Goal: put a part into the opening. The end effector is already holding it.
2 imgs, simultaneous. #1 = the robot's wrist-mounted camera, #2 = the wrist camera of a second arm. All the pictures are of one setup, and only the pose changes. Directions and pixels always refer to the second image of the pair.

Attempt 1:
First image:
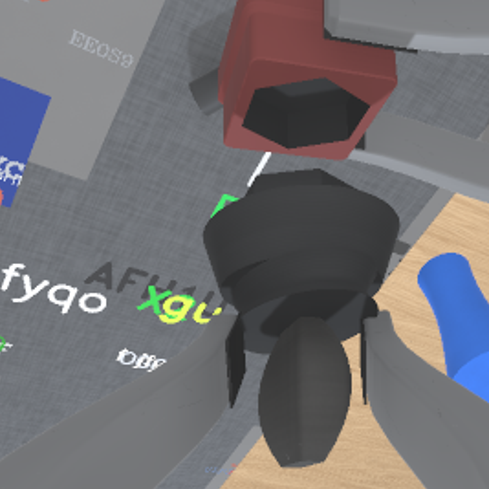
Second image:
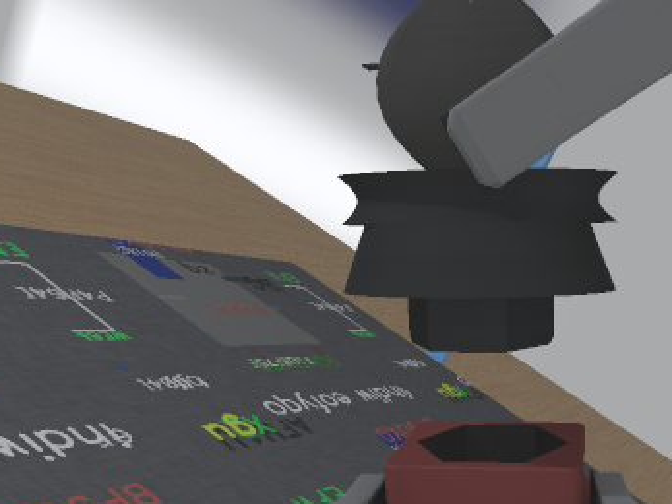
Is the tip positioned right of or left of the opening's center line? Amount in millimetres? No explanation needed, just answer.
1.9 mm left
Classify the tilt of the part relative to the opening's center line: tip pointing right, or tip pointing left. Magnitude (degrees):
0.2° left
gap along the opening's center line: 21.8 mm

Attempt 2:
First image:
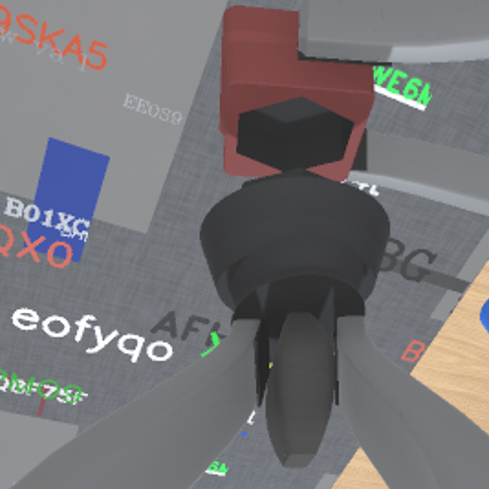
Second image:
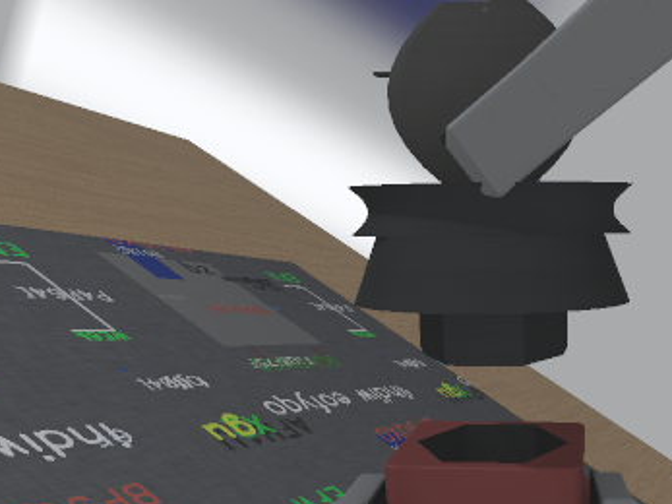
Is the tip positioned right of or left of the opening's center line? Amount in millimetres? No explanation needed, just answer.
0.8 mm right
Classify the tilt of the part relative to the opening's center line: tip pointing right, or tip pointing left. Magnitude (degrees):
0.0°
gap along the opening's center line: 19.7 mm

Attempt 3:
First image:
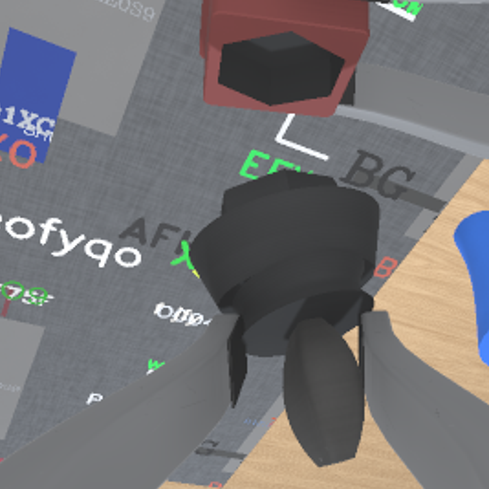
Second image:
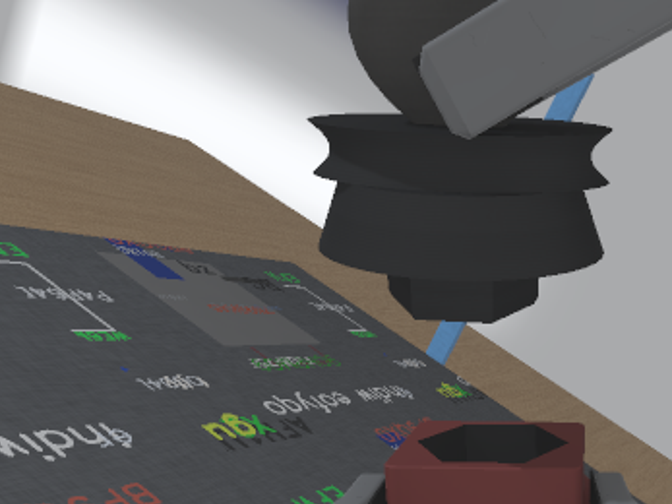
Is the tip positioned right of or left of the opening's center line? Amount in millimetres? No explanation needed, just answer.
5.3 mm left
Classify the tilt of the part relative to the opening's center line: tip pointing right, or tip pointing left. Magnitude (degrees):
1.3° left
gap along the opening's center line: 31.2 mm
